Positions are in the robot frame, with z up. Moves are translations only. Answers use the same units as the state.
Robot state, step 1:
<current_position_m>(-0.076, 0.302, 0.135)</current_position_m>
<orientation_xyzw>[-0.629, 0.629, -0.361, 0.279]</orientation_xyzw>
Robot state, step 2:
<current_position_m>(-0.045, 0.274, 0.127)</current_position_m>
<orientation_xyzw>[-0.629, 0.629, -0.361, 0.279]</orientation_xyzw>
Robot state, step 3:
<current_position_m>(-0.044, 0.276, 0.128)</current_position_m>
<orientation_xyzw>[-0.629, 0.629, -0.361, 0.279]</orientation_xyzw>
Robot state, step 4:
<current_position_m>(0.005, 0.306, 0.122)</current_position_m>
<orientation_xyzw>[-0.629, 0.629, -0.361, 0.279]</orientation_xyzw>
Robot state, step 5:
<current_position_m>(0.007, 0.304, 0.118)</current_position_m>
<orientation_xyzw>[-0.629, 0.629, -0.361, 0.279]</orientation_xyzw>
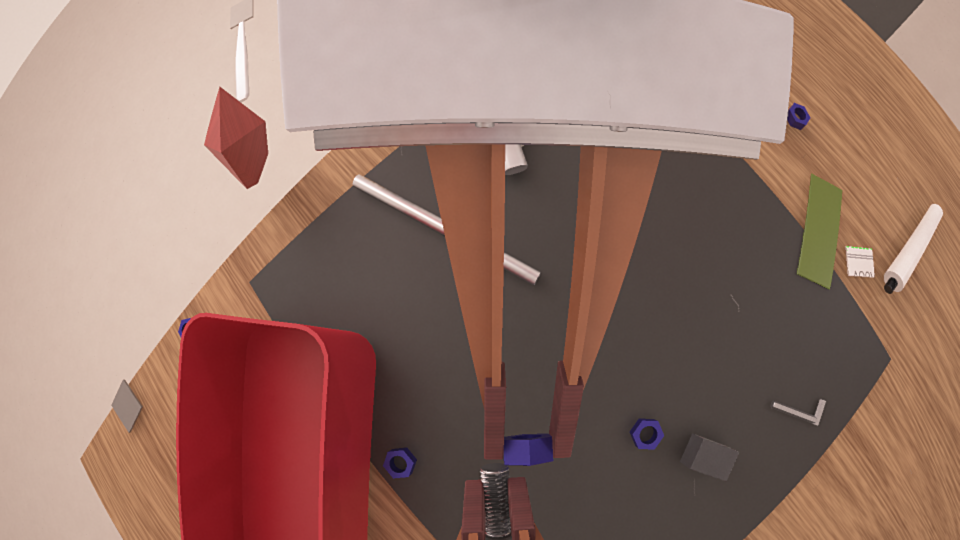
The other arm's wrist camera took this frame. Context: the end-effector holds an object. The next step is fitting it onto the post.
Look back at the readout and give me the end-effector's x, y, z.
(0.007, 0.304, 0.118)
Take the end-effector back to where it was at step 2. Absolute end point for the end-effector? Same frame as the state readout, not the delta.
(-0.045, 0.274, 0.127)
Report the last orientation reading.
[-0.629, 0.629, -0.361, 0.279]
